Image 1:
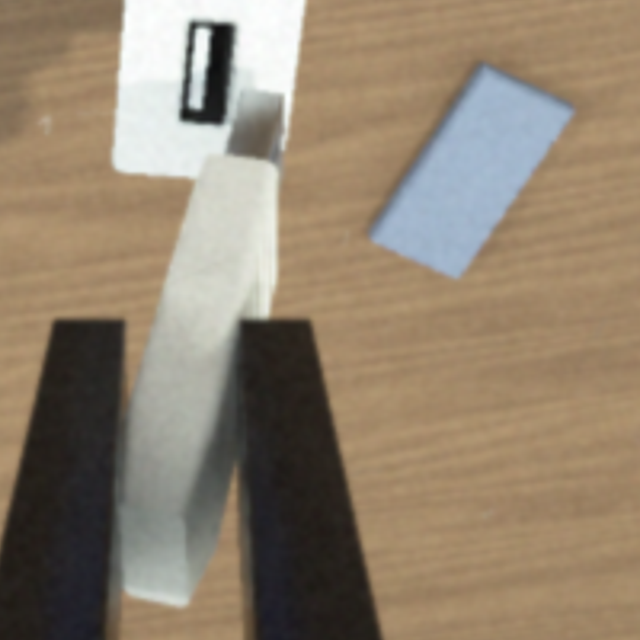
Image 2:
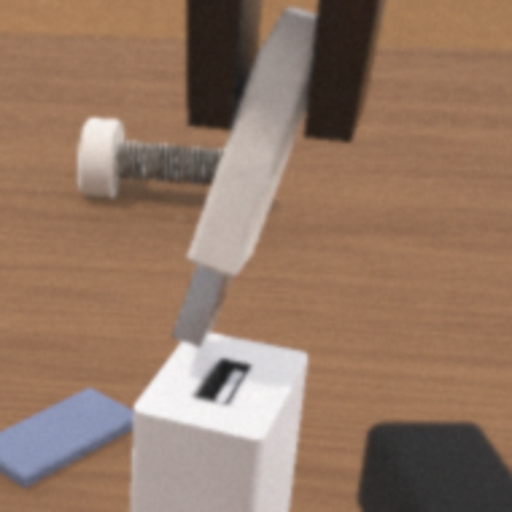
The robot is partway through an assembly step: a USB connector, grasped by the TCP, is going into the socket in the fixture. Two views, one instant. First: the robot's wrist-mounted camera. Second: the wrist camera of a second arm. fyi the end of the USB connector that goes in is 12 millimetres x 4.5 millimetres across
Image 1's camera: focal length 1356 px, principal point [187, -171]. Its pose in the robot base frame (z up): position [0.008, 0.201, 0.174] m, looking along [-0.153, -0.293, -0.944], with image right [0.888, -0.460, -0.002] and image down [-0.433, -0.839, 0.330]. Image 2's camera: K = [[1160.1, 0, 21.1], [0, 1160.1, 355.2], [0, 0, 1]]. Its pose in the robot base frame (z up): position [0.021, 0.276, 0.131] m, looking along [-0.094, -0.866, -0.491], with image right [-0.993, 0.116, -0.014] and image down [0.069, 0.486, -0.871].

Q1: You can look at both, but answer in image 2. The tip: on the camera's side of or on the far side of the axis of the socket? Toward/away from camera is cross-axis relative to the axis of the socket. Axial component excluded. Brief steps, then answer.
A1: Image 2: tip at [193, 332], socket at [224, 380]
Image 1: tip at [263, 131], socket at [207, 73]
Let g be the gap along the axis, d the offset away from image 2's camera, and s the offset to the right in image 2
s ≈ -5.0 mm
In image 2 it looks 6.7 mm out along the axis: 0.86 g + 0.5 d + 0.01 s = 6.7
In image 1 it looks 6.1 mm out along the axis: 0.49 g + 0.86 d + 0.14 s = 6.1
Solving: g = 4.9 mm, d = 5.1 mm
Answer: far side

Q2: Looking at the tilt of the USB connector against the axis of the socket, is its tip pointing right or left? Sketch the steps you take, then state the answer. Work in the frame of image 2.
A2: Tip at [193, 332]
30 mm back along its center line: [263, 137]
If it were straight, that would be at [206, 136]
The difference has a component of 57.4 px right
At about 7.46 px/mm, that's 57.4 / 7.46 = 7.7 mm
Its tail end leans asin(7.7 / 30) = 15° that way, so its tip points left
Answer: left

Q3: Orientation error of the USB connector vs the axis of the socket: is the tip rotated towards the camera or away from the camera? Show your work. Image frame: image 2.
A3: If it were straight, the USB connector would be seen about 62° from end-on
It's seen about 72° from end-on
Its tail end leans 72 - 62 = 10° away from the camera, so its tip points towards the camera
Answer: towards

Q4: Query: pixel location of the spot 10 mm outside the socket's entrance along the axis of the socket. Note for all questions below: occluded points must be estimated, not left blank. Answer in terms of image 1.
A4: [208, 123]

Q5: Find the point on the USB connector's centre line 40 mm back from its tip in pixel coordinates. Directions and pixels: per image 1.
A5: [174, 474]

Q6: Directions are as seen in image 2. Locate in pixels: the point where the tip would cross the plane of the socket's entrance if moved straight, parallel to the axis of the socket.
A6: [191, 360]

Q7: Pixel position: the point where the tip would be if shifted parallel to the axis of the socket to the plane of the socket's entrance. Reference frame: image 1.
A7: [260, 107]
